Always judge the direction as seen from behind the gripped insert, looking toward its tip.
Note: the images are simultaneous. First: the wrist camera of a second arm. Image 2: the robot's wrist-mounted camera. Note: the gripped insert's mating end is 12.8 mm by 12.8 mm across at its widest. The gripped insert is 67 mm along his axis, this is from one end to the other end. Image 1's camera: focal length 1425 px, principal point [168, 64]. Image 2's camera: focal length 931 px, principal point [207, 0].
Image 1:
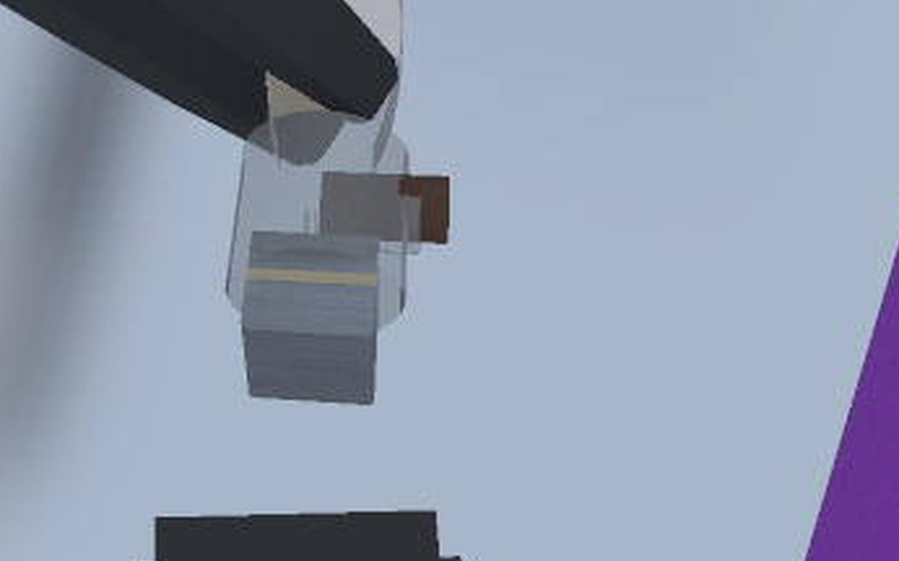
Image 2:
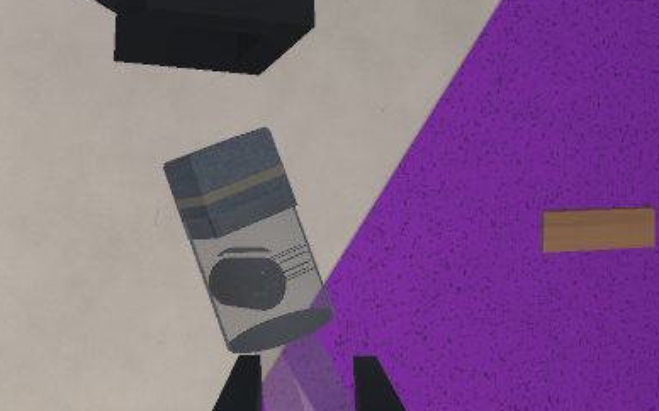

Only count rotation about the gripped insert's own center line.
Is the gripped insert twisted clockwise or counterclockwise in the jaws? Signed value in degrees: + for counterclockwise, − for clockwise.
-26
